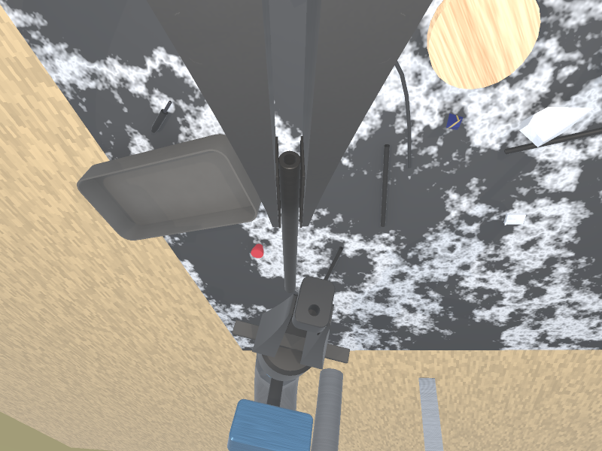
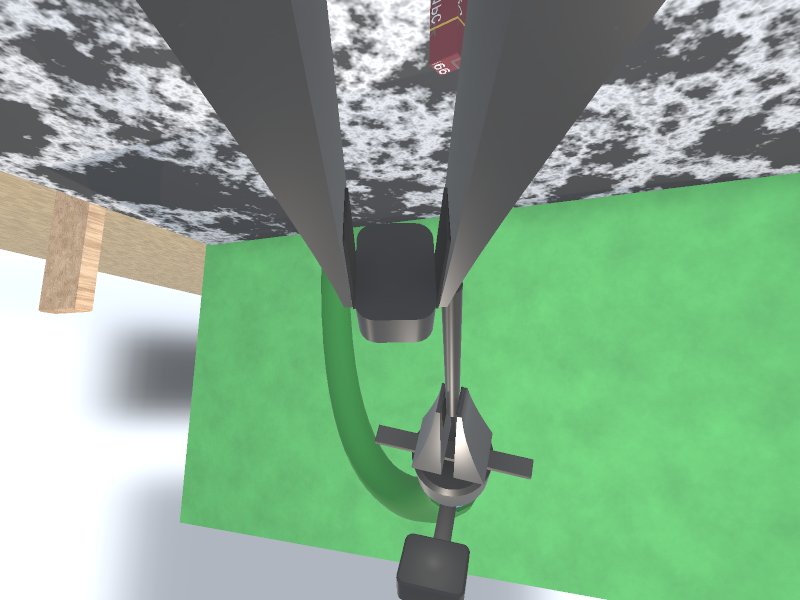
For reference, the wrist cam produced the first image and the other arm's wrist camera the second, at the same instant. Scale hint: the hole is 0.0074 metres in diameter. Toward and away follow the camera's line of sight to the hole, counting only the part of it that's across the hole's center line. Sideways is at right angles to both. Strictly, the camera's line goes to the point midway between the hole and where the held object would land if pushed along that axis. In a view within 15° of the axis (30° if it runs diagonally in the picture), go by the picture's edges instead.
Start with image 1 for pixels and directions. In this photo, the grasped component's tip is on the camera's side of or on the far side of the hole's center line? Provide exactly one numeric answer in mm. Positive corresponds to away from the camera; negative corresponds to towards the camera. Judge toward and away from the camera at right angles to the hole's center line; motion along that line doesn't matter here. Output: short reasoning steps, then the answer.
Image 1: leading end at [290, 287], hole at [314, 310]
Image 2: leading end at [451, 284], hole at [394, 313]
Let g be the gap along the axis, d the offset away from image 1's camera, and s the offset to the right in image 1
s ≈ -19.2 mm
In image 1 it looks 4.0 mm out along the axis: 0.3 g + 0.95 d + 0.13 s = 4.0
In image 2 it looks -8.6 mm out along the axis: 0.43 g - 0.89 d + 0.15 s = -8.6
Solving: g = 0.5 mm, d = 6.7 mm
So: 6.7
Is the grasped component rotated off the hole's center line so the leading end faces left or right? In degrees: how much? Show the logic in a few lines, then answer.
Leading end at [290, 287]
50 mm back along its center line: [290, 258]
If it were straight, that would be at [299, 257]
The difference has a component of 8.2 px left
At about 1.96 px/mm, that's 8.2 / 1.96 = 4.2 mm
Its back end leans asin(4.2 / 50) = 5° that way, so its leading end points right
So: 5° right
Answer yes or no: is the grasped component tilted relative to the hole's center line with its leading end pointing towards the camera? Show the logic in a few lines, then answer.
Leading end at [290, 287]
50 mm back along its center line: [290, 258]
If it were straight, that would be at [299, 257]
The difference has a component of 4.8 px towards the camera
At about 1.81 px/mm, that's 4.8 / 1.81 = 2.7 mm
Its back end leans asin(2.7 / 50) = 3° that way, so its leading end points away from the camera
So: No
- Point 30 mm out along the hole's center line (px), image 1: [322, 296]
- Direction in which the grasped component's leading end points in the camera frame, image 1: [-0.03, 0.44, 0.90]
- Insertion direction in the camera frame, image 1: [-0.13, 0.45, 0.88]
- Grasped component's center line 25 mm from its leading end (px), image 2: [451, 320]
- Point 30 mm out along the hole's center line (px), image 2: [395, 350]
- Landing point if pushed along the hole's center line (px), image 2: [451, 283]
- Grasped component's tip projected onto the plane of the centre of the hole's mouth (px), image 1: [290, 288]
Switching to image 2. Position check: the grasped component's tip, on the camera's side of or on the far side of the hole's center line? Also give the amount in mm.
11.9 mm to the far side
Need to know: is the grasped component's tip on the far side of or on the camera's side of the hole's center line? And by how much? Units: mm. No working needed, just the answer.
11.9 mm to the far side
